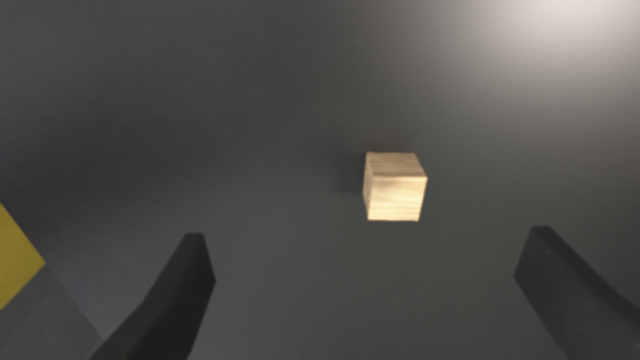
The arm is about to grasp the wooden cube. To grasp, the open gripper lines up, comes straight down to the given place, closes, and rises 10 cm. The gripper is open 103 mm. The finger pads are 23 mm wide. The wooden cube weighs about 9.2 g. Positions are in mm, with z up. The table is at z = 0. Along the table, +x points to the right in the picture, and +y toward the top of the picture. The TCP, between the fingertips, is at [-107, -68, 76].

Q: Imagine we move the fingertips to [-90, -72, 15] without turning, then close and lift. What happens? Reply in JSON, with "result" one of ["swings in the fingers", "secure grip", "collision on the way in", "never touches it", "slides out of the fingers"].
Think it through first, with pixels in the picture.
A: Open fingertips: [280, 176] and [490, 171]
Their height above the table: 15 mm
Way in: clear.
The fingers overlap it by 10 mm from their tips.
Width at the pads: 24 mm
Once gripped, the pads press on it head-on.
Weight: about 9.2 g
Center of mass: [391, 185], 7 mm horizontally from the middle of where it's gripped
The pads can hold that.
Answer: {"result": "secure grip"}

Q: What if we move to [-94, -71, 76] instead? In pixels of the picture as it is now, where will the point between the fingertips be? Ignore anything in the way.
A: [402, 262]

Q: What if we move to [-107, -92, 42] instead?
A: [353, 241]

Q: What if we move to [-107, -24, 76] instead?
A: [375, 131]

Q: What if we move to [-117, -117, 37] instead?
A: [331, 273]

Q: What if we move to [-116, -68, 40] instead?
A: [333, 195]

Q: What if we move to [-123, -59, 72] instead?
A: [316, 225]

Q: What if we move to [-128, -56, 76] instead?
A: [299, 226]

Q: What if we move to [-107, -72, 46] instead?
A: [355, 211]
